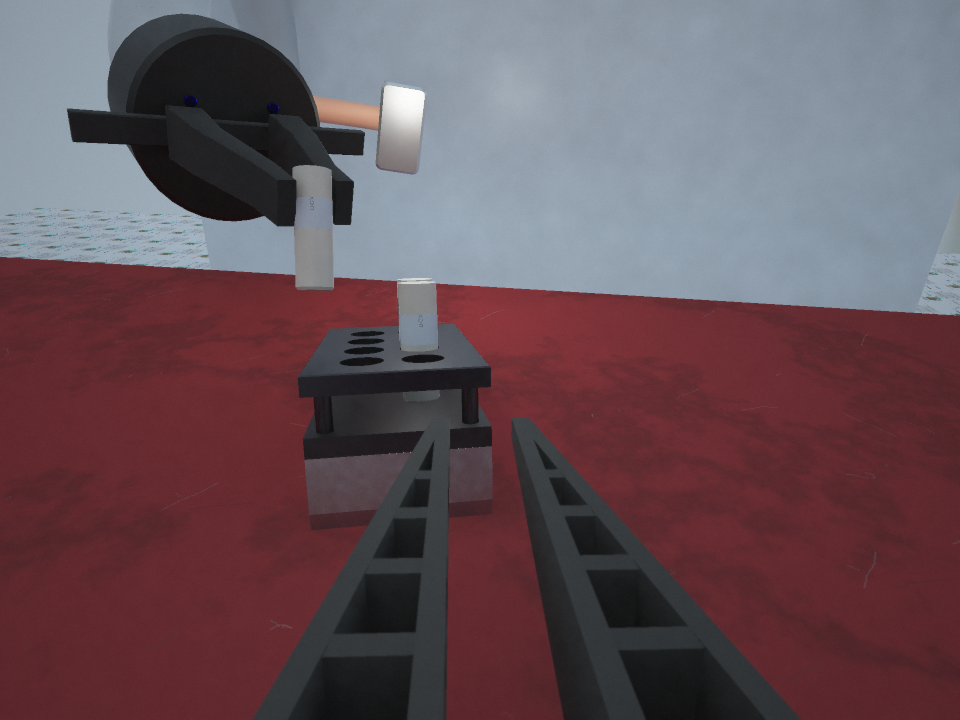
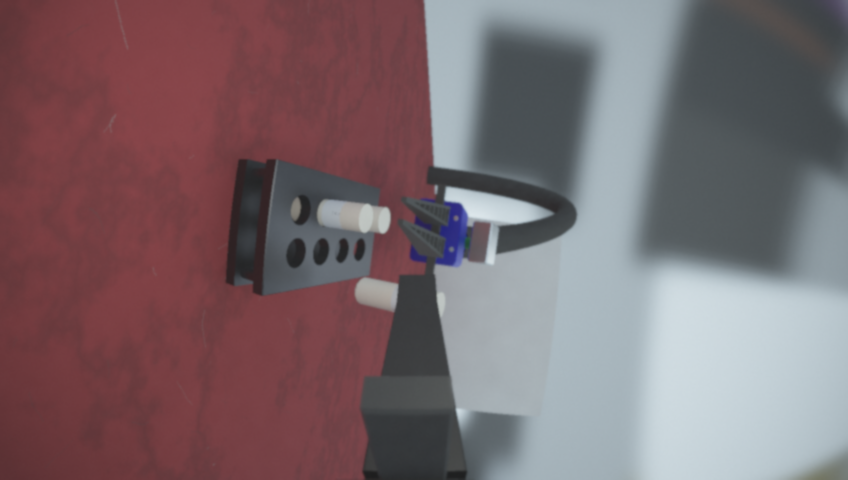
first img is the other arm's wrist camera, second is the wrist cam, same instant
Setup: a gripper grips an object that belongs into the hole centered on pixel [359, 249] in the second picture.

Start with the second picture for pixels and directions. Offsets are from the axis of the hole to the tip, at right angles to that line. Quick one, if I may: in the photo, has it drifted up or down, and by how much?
Down, 20 mm
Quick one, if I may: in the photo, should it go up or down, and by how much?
Up, 20 mm
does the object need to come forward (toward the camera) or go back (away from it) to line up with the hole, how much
back, 25 mm
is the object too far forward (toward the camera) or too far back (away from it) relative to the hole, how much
too far forward, 25 mm
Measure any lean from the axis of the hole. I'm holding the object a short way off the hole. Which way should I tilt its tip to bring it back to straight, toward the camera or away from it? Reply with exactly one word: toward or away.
toward
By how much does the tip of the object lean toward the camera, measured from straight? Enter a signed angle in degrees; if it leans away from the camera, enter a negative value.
-7°
